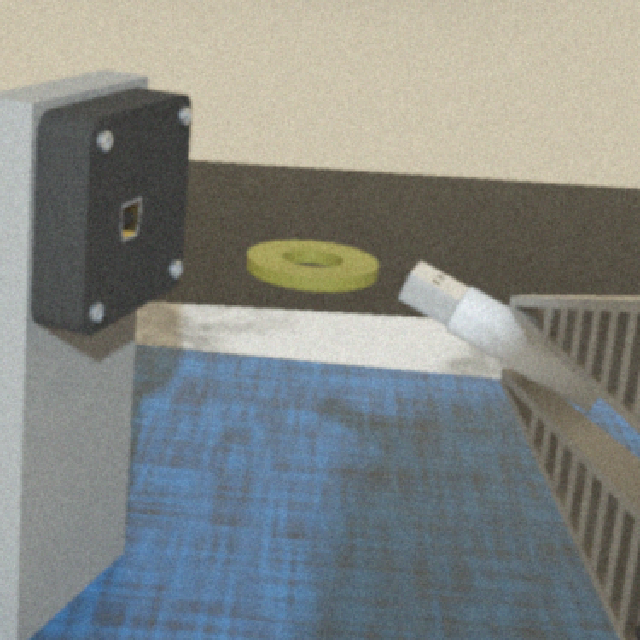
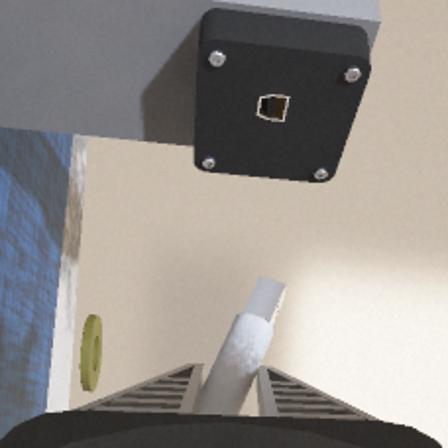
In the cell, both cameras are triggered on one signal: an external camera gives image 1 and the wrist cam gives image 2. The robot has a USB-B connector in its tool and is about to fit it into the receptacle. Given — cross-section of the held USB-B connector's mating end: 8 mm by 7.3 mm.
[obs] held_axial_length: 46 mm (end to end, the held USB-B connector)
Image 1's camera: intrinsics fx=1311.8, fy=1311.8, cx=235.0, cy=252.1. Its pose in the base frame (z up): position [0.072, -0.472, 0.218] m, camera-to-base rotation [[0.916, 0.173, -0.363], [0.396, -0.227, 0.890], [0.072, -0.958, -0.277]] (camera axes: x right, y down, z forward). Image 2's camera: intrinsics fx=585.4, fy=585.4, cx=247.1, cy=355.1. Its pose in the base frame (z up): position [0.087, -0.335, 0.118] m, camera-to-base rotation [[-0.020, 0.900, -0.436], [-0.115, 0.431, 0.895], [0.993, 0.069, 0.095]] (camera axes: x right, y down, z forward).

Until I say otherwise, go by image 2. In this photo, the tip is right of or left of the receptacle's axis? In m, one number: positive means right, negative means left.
0.000
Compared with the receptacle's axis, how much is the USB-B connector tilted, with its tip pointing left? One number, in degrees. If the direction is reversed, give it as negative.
-20
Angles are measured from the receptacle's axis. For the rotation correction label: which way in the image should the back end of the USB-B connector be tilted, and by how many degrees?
Right, 20°
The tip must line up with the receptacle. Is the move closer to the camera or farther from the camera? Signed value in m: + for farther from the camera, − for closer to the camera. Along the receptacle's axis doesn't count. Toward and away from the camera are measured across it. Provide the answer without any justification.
+0.004
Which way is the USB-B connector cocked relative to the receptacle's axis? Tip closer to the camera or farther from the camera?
Farther
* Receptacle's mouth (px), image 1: [130, 219]
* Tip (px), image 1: [408, 280]
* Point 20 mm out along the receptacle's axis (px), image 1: [207, 234]
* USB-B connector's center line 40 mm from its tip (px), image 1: [576, 375]
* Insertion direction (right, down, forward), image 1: [-0.92, -0.17, 0.36]
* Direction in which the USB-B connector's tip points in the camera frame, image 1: [-0.84, -0.49, 0.22]
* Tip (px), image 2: [271, 287]
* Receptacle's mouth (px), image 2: [272, 107]
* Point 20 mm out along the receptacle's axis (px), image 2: [272, 155]
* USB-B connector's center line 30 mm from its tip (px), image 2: [227, 386]
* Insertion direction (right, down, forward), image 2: [0.02, -0.90, 0.44]
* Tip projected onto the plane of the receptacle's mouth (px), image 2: [272, 96]
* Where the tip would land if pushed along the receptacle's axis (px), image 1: [121, 226]
